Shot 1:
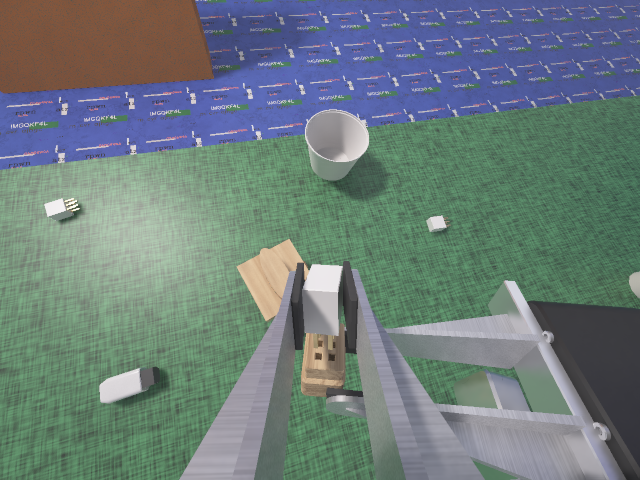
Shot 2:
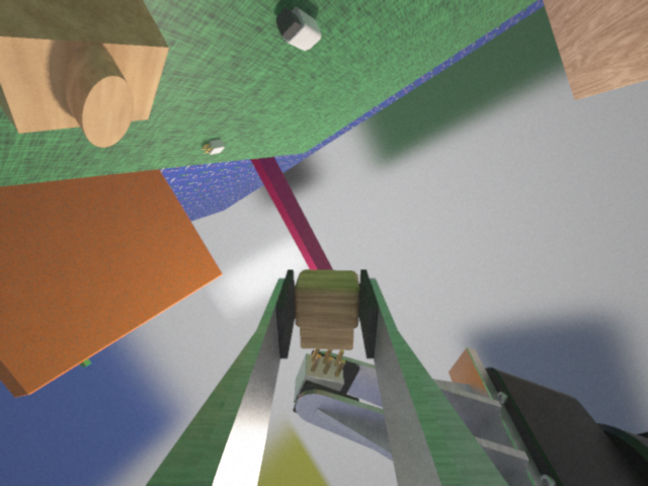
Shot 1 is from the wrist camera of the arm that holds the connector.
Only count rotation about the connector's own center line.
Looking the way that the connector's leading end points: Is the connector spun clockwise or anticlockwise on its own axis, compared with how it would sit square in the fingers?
Clockwise

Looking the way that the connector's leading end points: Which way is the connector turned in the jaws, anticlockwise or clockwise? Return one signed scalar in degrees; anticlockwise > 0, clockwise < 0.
-9.8

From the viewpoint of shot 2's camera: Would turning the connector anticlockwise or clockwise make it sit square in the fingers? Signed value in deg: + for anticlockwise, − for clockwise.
-9.8

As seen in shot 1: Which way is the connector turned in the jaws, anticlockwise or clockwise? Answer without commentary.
Clockwise
